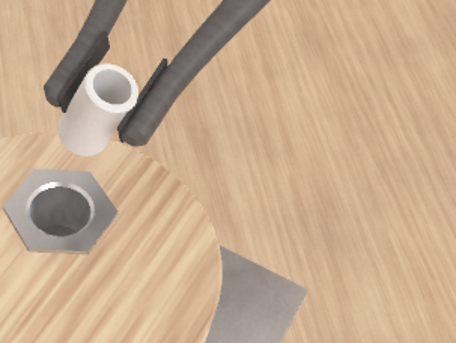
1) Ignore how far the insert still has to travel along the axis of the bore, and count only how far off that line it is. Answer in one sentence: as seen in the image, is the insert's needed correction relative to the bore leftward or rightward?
Its needed correction is leftward.

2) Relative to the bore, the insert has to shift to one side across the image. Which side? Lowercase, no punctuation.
left

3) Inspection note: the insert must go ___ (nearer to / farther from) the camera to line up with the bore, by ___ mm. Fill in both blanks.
Nearer to, 6.2 mm

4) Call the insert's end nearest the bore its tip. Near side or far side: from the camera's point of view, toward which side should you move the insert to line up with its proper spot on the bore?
Near side

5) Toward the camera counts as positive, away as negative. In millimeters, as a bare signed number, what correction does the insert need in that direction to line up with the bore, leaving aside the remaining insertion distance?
6.2

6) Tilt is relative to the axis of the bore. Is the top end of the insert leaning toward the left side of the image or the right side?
Right side

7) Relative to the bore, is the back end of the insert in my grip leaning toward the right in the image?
Yes

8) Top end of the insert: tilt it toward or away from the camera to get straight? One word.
away
